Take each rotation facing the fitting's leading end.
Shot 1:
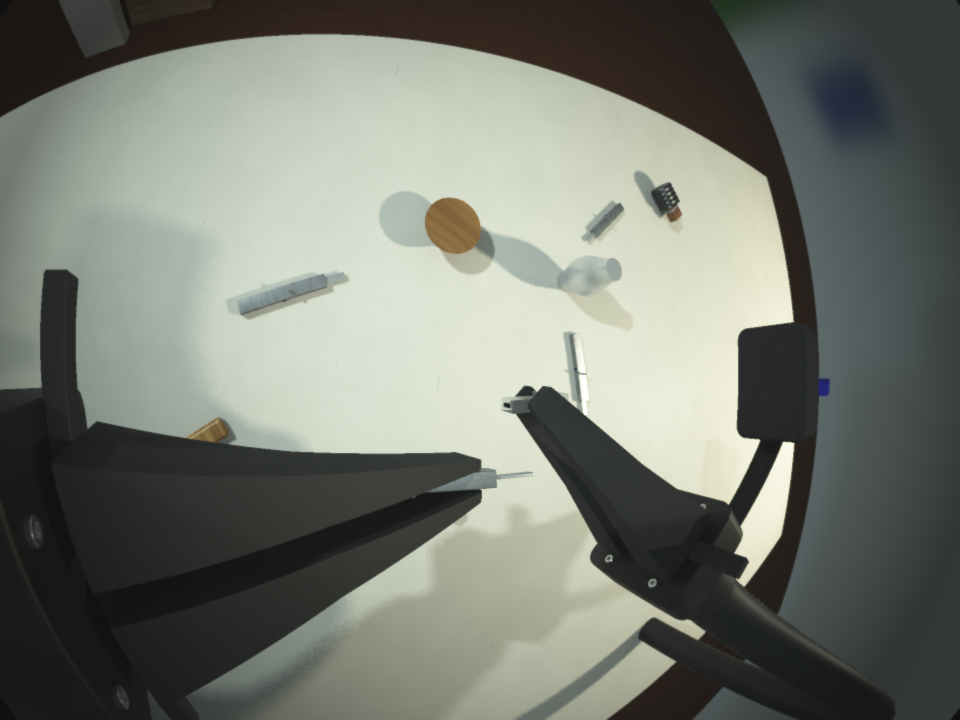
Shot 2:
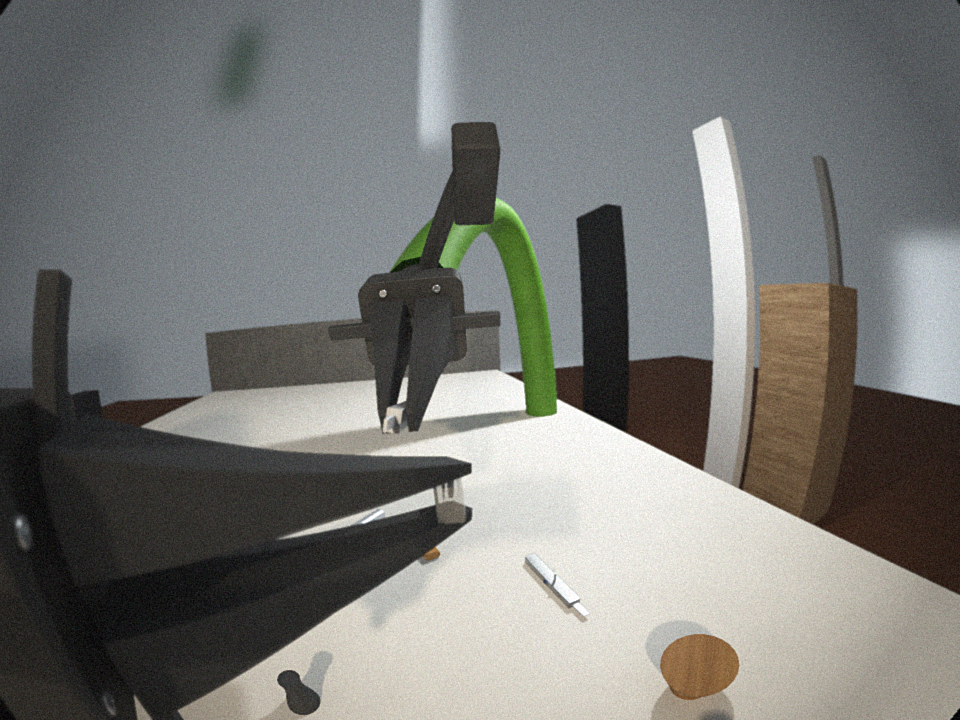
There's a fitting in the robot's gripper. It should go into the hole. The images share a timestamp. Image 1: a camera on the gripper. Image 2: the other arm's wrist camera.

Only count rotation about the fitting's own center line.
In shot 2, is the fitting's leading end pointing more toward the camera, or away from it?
toward

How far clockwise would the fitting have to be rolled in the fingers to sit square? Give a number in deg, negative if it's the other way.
-14
